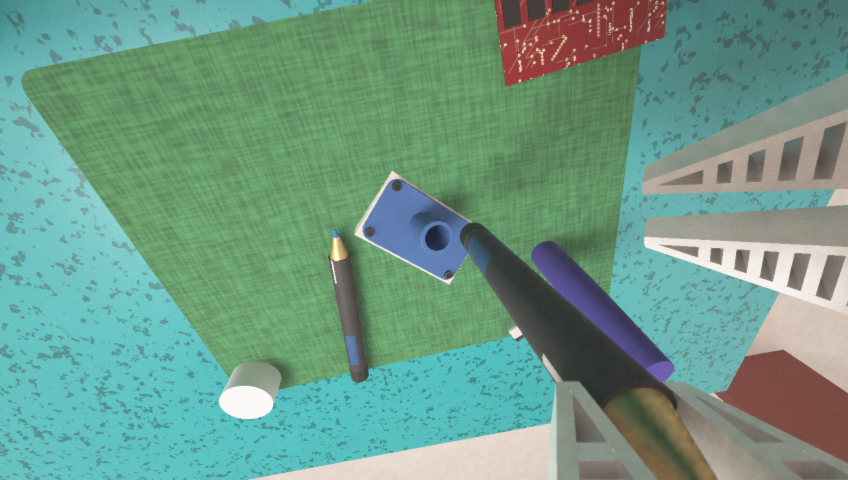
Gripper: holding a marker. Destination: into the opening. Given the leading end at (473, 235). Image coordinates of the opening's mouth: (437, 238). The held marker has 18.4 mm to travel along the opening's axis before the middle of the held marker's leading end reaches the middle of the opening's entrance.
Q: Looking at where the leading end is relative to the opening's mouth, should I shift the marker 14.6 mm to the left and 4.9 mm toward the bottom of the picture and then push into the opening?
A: Not yet. Swing the marker's rear end 11 degrees to the right, pivoting on its leading end. Then make that move, and push it straight in.
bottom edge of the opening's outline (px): (437, 250)
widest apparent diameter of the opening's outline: 27 px
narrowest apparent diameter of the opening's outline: 24 px
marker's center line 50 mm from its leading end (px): (501, 267)
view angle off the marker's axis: 20 degrees
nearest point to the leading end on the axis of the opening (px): (448, 246)
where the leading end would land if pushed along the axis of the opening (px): (460, 228)
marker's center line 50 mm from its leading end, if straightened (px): (523, 264)
